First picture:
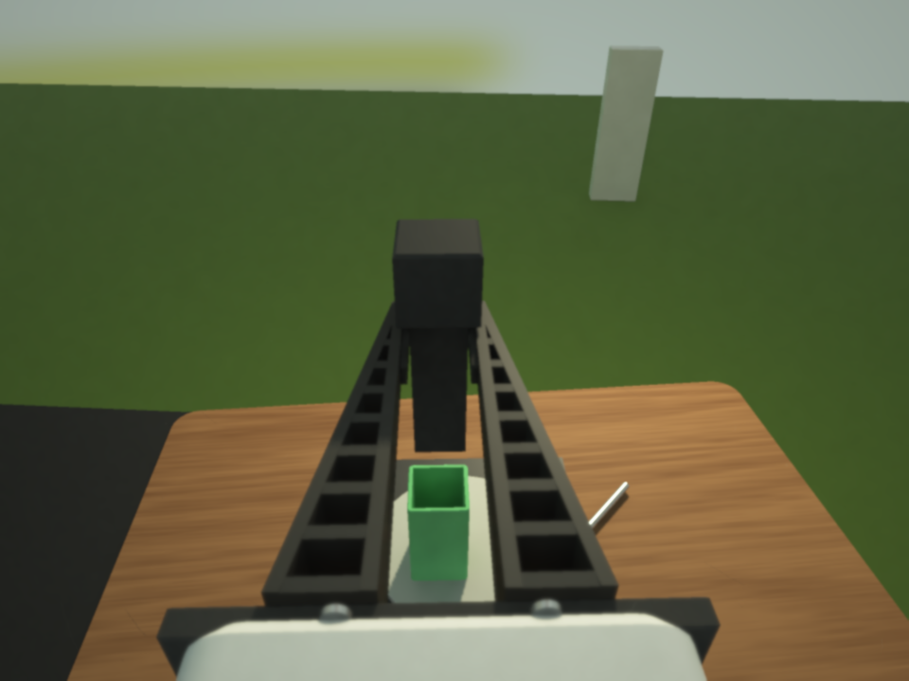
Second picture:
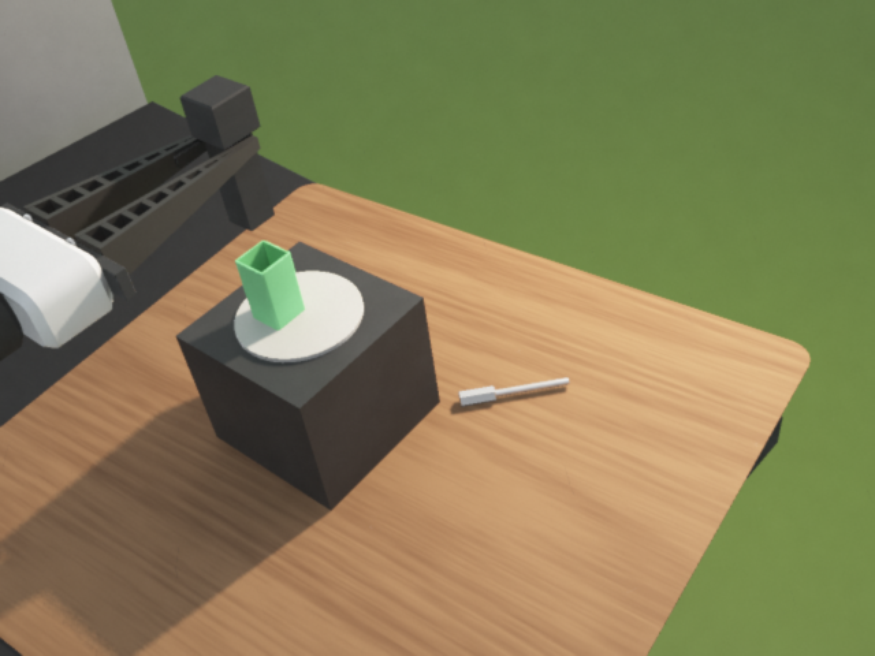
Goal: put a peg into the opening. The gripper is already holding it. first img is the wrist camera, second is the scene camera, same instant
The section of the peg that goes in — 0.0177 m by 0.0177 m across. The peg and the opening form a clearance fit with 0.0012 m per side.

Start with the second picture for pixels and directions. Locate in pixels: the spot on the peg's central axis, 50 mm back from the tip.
(229, 140)

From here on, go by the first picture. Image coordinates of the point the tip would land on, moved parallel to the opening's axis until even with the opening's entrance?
(440, 485)

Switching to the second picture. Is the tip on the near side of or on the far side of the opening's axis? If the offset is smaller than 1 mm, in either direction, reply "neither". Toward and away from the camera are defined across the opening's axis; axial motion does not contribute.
neither

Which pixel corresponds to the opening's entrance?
(262, 256)

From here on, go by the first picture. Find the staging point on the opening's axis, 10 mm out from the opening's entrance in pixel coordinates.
(438, 468)

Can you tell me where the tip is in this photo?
(439, 436)

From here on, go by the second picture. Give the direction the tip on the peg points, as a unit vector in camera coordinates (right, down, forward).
[0.11, 0.73, 0.68]

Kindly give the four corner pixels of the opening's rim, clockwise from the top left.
(237, 260), (263, 241), (287, 252), (261, 272)

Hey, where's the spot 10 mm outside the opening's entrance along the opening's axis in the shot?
(258, 242)

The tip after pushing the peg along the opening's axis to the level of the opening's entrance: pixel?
(264, 256)

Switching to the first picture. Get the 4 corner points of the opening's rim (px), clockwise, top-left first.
(412, 467), (463, 466), (465, 507), (411, 508)

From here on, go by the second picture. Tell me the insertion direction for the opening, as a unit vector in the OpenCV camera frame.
[0.11, 0.73, 0.68]

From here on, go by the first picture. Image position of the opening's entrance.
(438, 486)

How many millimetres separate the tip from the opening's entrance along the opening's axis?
26.2 mm

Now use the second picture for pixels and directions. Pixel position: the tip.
(252, 219)

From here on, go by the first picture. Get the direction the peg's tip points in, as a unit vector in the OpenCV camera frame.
[-0.01, 0.82, 0.57]

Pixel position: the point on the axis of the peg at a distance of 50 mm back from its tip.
(438, 319)
